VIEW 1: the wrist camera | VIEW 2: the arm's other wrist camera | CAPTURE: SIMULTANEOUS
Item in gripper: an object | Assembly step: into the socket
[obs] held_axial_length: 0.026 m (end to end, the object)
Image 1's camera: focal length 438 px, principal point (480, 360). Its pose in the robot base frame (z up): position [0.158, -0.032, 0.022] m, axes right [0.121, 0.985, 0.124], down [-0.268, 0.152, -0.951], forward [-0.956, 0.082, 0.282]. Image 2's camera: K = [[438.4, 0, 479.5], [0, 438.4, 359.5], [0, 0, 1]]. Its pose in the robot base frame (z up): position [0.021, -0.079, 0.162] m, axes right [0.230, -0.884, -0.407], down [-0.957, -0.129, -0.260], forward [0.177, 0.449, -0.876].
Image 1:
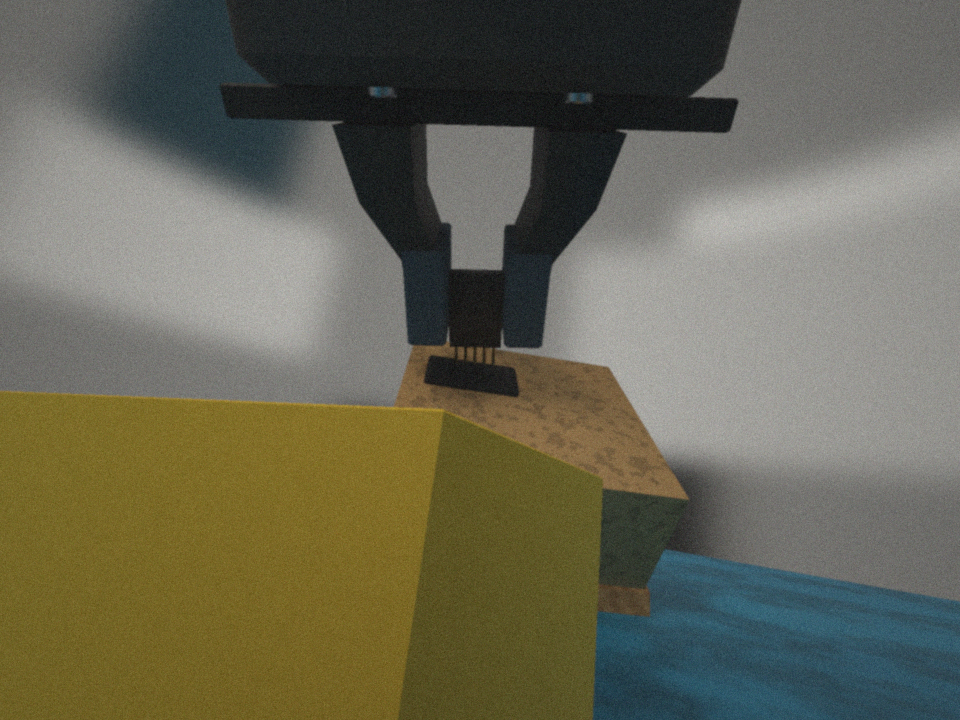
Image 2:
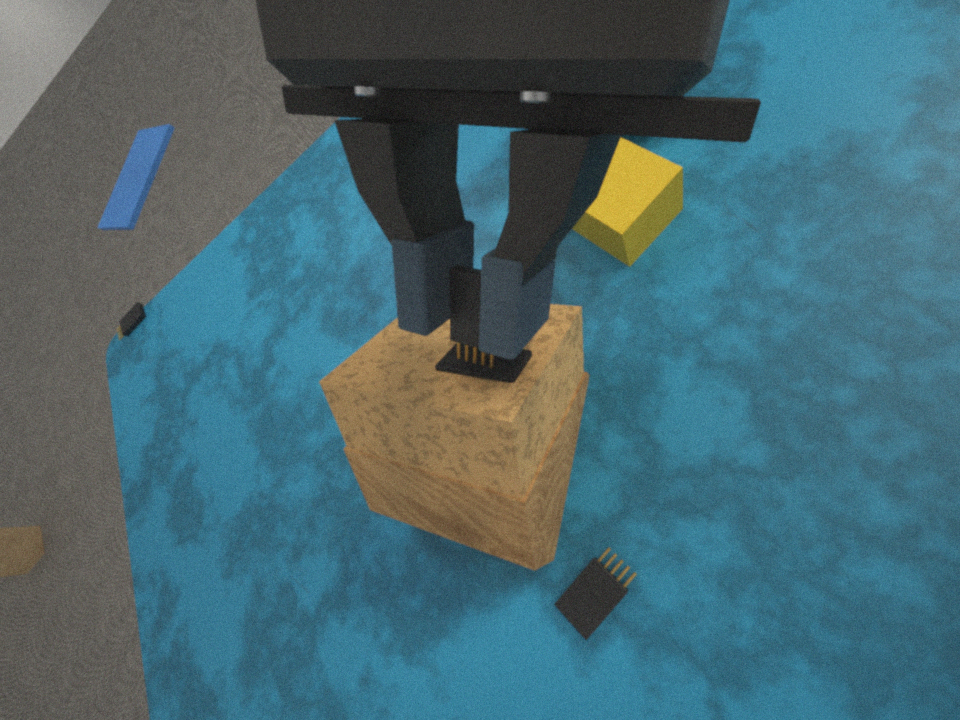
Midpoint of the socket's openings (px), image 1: (472, 372)
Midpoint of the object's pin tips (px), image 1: (474, 362)
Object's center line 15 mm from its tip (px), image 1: (475, 313)
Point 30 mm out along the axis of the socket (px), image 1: (493, 263)
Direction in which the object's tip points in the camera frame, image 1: [-0.03, 0.85, 0.52]
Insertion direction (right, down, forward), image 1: [-0.17, 0.89, 0.43]
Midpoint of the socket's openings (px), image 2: (483, 357)
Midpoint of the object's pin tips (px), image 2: (474, 362)
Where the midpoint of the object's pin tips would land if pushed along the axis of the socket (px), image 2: (475, 365)
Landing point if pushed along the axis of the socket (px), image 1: (474, 366)
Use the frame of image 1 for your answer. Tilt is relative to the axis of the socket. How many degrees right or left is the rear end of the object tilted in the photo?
8° left.
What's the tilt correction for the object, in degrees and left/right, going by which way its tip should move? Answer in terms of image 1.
8° left
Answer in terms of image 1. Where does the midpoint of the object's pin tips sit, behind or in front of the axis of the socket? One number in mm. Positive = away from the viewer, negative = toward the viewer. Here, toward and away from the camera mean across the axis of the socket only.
4.0
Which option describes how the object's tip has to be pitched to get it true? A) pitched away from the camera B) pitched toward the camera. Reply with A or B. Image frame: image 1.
B
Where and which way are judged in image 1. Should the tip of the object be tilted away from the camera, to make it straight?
No
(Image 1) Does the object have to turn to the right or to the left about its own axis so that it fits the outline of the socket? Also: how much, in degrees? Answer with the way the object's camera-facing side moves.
0°
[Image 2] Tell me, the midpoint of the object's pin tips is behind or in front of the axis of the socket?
In front
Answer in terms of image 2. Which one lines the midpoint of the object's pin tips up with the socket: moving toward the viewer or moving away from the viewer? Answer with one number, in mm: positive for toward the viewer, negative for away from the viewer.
-3.2
